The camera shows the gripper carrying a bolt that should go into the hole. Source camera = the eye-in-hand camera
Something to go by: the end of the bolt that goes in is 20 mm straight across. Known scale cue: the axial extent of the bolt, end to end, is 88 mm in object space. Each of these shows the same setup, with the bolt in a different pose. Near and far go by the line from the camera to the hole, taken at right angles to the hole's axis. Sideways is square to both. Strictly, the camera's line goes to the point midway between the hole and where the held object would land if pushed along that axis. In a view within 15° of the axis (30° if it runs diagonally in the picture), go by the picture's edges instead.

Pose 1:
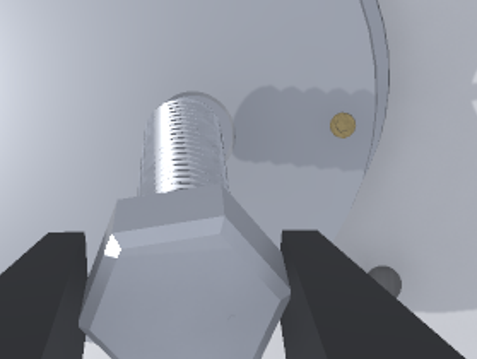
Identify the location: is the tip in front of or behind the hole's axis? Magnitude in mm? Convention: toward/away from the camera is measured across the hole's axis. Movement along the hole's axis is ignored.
1.0 mm in front

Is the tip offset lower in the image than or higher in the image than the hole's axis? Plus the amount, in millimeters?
1.5 mm higher

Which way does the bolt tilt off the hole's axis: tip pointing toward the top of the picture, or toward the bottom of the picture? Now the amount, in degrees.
17° up

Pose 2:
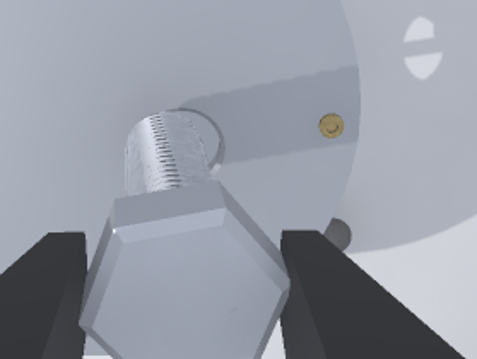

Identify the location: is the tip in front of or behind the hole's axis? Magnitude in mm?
2.6 mm in front

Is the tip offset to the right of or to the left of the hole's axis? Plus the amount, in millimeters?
4.7 mm left

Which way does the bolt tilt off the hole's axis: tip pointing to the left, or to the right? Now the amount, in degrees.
3° left

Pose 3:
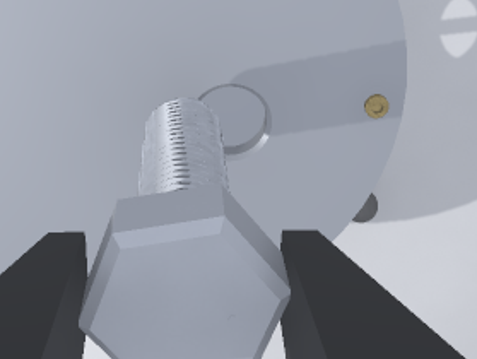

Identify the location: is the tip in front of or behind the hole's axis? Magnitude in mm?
4.0 mm in front

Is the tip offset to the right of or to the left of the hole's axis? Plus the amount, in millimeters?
12.5 mm left

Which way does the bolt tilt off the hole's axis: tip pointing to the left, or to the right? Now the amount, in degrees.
0°

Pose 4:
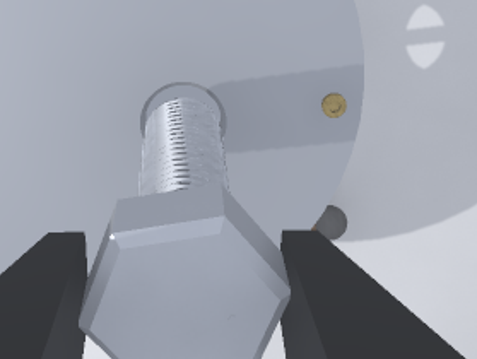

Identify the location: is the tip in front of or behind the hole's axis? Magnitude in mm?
0.0 mm

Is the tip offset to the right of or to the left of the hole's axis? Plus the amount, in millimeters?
0.0 mm

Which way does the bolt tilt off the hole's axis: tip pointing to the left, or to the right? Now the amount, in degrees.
0°

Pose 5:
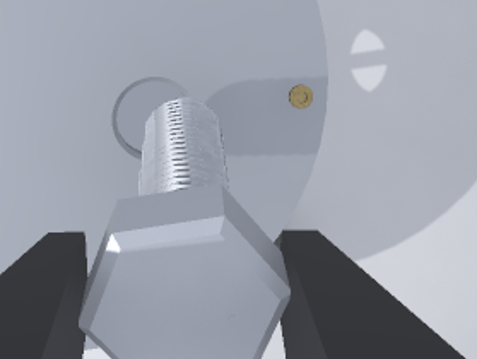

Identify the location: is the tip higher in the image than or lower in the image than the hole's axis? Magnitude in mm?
2.0 mm lower

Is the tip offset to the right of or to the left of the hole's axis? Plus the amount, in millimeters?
6.3 mm right

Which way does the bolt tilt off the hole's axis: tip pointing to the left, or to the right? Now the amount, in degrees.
7° right

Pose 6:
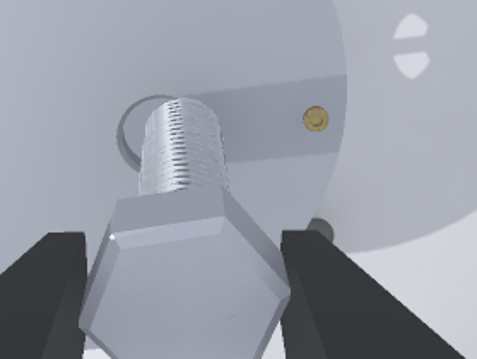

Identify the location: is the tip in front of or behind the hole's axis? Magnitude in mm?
1.6 mm in front

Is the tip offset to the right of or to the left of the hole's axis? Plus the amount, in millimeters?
5.6 mm right

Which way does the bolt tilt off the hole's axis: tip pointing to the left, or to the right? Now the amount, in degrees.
0°
